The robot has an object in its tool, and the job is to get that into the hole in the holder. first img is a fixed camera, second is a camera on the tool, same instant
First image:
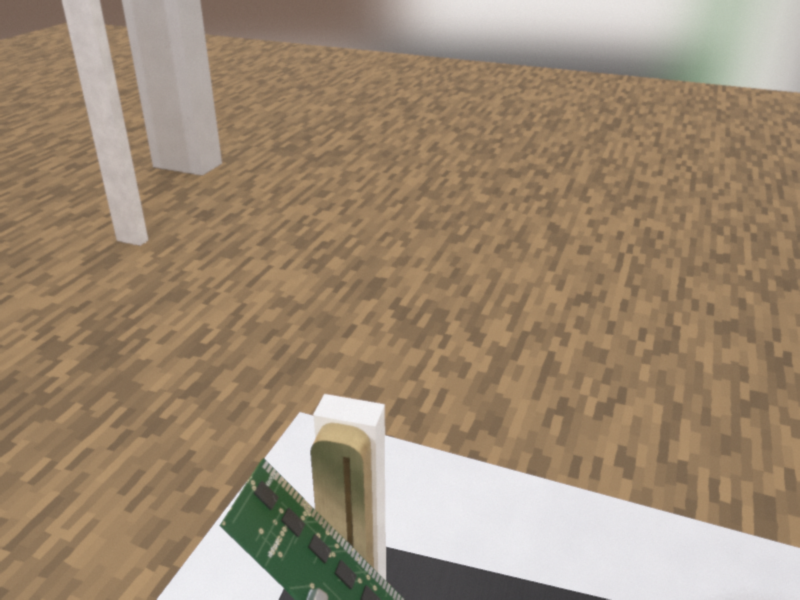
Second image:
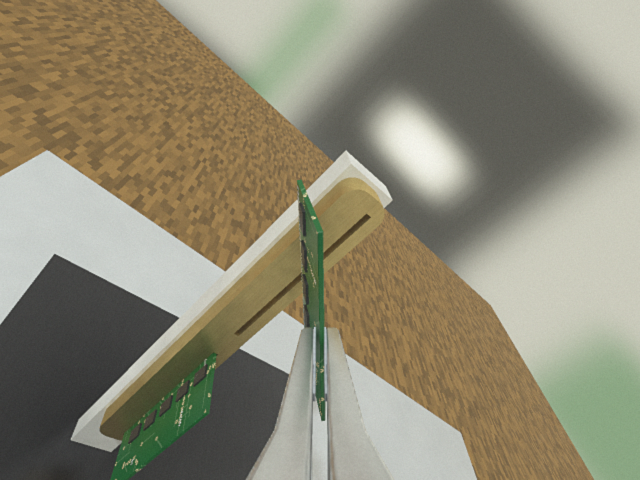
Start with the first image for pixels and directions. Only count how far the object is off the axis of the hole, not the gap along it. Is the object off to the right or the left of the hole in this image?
The left

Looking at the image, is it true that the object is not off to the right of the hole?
Yes

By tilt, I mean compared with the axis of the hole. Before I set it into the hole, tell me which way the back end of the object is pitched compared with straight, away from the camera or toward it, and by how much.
Toward the camera by 7°

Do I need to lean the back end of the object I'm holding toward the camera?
No.

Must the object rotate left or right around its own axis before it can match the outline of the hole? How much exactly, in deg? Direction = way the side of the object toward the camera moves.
Right, 44 degrees

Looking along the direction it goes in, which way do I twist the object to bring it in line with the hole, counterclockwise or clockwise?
Twist it 44° clockwise.

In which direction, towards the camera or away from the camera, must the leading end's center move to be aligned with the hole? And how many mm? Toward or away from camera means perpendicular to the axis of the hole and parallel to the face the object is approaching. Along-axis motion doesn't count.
Away, 5.8 mm

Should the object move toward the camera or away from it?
away
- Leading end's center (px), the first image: [335, 531]
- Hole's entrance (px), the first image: [349, 533]
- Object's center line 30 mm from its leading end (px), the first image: [309, 593]
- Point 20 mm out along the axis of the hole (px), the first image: [333, 575]
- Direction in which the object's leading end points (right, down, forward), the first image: [0.22, -0.42, 0.88]
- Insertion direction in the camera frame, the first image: [0.25, -0.51, 0.82]
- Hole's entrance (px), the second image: [296, 280]
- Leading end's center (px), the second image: [303, 275]
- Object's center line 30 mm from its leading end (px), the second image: [318, 329]
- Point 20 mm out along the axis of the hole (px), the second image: [300, 315]
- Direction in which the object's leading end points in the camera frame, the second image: [-0.20, -0.51, 0.84]
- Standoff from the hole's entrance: 6.3 mm
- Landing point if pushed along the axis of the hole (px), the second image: [302, 265]
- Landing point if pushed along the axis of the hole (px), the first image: [341, 519]

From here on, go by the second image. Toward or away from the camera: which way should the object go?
Away from the camera
